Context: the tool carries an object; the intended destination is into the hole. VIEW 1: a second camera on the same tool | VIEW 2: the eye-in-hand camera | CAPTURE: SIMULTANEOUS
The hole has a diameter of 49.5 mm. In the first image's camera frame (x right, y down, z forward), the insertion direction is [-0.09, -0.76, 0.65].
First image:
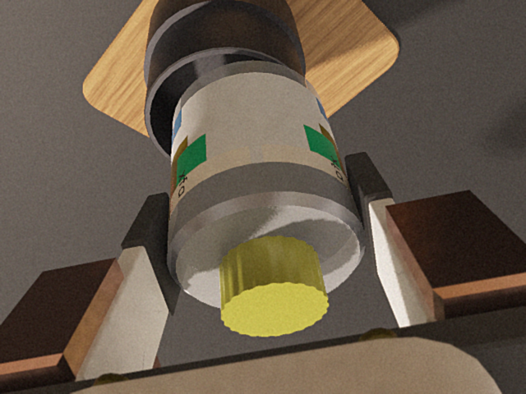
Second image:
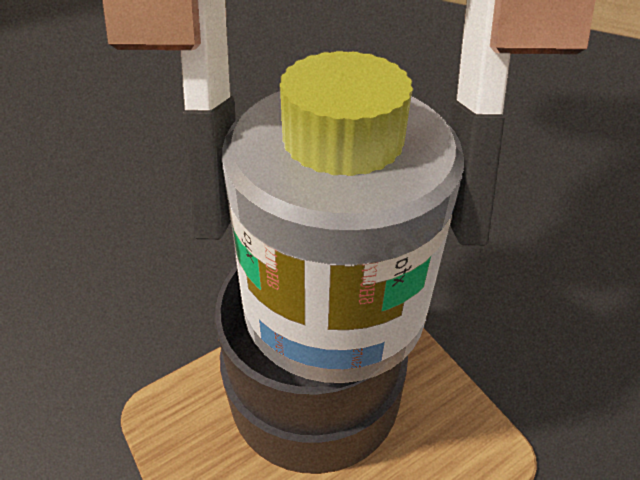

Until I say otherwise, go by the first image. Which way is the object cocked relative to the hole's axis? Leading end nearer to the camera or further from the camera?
further
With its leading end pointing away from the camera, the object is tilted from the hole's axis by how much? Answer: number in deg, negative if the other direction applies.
2
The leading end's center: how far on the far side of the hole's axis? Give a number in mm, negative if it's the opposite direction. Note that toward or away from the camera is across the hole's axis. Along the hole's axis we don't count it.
0.6
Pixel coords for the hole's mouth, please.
(229, 122)
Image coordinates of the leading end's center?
(249, 124)
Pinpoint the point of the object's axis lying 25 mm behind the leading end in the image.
(256, 179)
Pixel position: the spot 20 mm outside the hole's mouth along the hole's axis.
(232, 167)
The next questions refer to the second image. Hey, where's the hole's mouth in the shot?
(311, 303)
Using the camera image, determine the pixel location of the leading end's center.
(334, 306)
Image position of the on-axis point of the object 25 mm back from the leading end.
(337, 241)
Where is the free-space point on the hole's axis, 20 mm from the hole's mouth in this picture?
(310, 255)
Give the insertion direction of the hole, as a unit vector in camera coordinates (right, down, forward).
[0.01, 0.68, 0.74]
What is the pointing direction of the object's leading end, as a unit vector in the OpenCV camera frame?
[-0.01, 0.70, 0.72]
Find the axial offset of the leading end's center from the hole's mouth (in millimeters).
1.0
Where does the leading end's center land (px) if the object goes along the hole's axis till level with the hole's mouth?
(334, 309)
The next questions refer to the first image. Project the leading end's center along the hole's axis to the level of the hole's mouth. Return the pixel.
(249, 122)
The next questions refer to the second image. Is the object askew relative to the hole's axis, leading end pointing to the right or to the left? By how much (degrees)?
1° left
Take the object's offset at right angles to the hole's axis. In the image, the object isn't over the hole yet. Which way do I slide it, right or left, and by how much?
Left, 6.1 mm
